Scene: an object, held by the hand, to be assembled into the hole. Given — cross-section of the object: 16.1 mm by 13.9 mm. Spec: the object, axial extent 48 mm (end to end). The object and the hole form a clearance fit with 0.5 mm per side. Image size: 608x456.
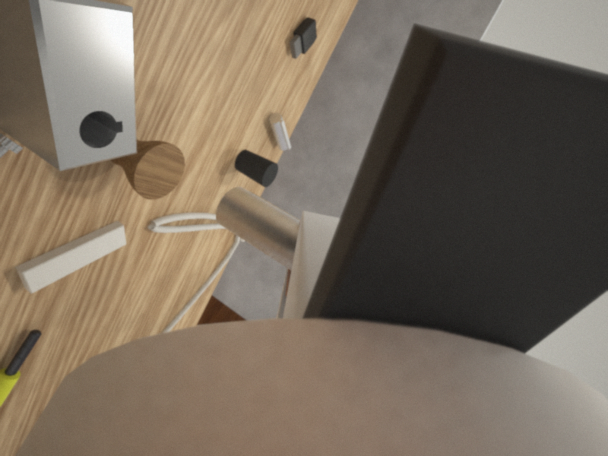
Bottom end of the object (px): [229, 204]
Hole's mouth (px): [99, 130]
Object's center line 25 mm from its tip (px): [292, 243]
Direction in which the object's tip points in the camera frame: [-0.82, -0.49, 0.29]
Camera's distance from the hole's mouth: 14.8 cm
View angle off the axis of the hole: 38°
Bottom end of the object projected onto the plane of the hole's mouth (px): [98, 126]
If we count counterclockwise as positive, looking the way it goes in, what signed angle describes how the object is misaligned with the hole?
5°
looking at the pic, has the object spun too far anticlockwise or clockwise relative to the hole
anticlockwise
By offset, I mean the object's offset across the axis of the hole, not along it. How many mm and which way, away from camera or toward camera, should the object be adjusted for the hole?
0.9 mm away from the camera.
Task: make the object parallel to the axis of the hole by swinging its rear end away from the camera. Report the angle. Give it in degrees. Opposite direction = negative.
0
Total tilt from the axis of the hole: 1°
